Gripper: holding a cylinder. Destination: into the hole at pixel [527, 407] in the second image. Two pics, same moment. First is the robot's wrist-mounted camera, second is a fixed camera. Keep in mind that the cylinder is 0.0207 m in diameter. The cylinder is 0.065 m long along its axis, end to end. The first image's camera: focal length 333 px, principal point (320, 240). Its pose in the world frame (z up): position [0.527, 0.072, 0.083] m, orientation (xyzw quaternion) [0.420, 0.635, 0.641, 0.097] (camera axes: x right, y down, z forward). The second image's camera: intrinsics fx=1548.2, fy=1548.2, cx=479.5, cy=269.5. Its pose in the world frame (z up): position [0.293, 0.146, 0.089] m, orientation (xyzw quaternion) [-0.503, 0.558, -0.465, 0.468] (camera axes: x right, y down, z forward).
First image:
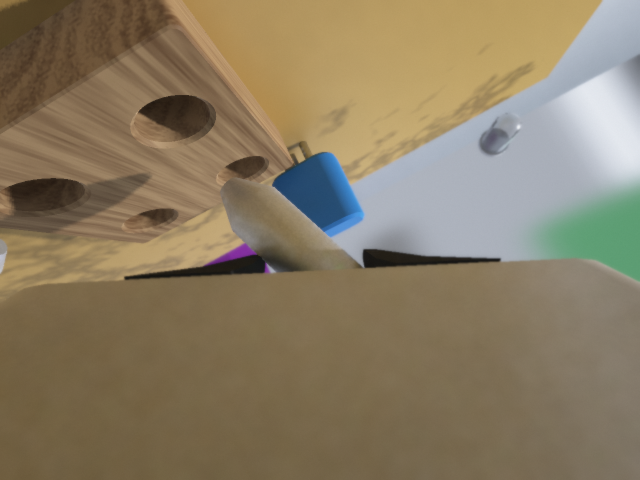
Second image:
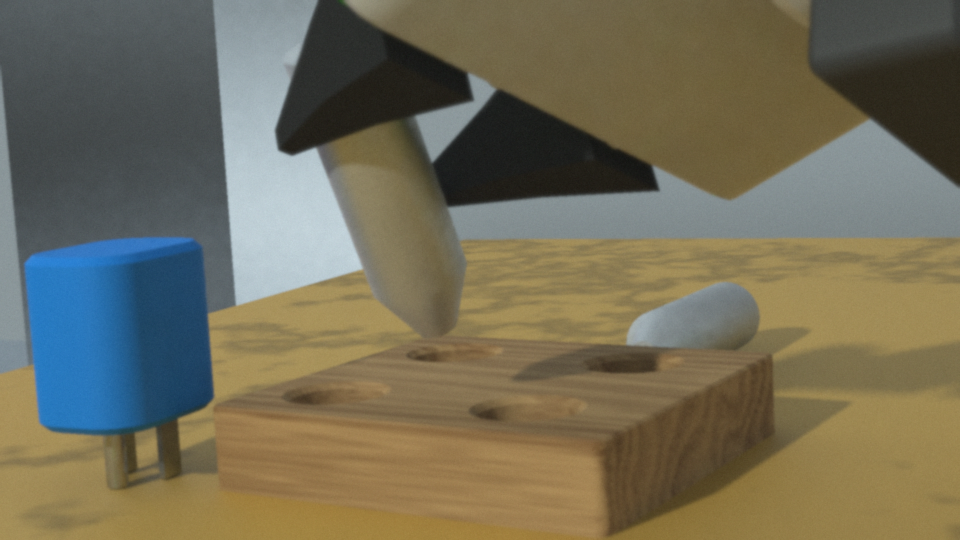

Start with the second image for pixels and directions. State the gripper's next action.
Tilt the cylinder's back end 15° to the right and 17° away from the viewer, pivoting on its tip. Shift the cylinder 17.7 mm to the right and 10.1 mm toward the viewer. Then push it straight in.
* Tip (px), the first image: (229, 186)
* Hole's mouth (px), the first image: (175, 124)
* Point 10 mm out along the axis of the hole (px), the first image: (187, 152)
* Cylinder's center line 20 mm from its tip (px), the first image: (270, 224)
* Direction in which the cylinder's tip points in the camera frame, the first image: [-0.73, -0.67, 0.13]
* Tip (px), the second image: (438, 328)
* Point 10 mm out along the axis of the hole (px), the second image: (525, 360)
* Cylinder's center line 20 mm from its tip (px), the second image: (408, 245)
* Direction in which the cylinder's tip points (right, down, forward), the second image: [0.30, 0.86, 0.41]
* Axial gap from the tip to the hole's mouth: 16.0 mm
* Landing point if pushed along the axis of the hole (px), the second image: (442, 402)
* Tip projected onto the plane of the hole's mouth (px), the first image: (212, 147)

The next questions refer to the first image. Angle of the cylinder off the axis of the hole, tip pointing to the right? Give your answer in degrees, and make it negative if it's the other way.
-22
